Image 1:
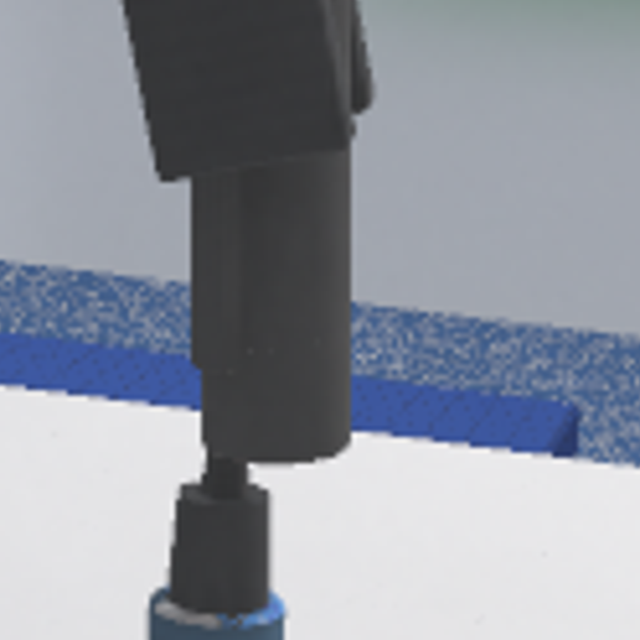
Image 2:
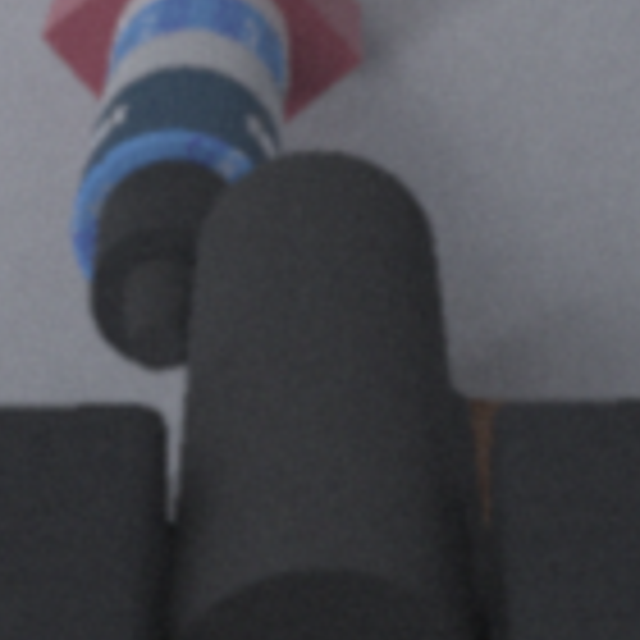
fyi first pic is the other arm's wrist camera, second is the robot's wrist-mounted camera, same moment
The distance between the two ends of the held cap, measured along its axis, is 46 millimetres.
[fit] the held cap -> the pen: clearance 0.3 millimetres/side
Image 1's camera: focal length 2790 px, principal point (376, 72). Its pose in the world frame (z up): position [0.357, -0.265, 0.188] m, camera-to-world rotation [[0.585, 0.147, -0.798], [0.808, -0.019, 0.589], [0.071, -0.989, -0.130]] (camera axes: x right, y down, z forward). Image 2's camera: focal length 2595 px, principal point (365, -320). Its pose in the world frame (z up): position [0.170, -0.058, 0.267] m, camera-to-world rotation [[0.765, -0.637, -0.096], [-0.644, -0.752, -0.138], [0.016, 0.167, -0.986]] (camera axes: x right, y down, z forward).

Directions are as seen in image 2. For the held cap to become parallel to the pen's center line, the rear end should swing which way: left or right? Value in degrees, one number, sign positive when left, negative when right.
+1

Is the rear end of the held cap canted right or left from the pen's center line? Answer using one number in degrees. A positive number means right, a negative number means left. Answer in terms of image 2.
+1

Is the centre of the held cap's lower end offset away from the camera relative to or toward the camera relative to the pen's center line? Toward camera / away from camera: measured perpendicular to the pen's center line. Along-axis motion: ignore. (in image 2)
Toward

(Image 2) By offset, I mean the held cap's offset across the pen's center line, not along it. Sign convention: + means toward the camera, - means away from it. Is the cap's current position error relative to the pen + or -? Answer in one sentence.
The error is +.

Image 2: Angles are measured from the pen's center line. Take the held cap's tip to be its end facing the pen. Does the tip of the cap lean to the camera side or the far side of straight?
It leans to the camera side, by 4°.

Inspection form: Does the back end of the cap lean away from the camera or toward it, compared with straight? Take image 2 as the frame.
The back end leans 4° away from the camera.
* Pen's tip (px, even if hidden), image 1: (229, 421)
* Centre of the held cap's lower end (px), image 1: (276, 445)
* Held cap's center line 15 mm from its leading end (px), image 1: (276, 300)
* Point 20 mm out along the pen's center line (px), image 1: (241, 234)
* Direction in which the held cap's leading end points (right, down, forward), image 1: [-0.01, 0.99, 0.13]
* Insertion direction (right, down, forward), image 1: [-0.07, 0.99, 0.13]
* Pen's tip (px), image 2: (156, 347)
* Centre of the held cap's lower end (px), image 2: (317, 259)
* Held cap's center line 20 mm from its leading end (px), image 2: (318, 422)
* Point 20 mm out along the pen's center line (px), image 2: (134, 499)
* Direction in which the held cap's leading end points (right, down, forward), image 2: [-0.02, -0.23, 0.97]
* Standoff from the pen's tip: 1 mm
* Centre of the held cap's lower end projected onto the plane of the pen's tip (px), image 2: (317, 256)
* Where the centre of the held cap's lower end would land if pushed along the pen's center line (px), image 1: (275, 451)

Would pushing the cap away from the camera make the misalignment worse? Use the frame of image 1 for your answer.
No

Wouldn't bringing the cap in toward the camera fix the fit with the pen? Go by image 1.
No
